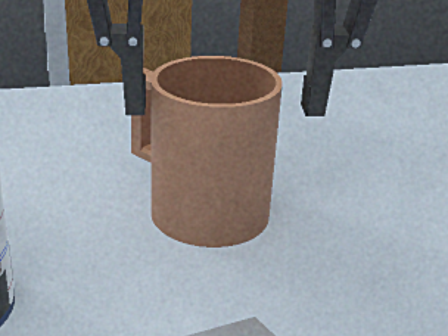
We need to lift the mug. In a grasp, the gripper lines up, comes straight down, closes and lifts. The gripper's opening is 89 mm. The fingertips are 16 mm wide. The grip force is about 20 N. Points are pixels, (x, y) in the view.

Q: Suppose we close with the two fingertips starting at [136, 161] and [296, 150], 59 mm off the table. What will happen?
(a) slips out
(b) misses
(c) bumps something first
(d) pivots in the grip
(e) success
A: a
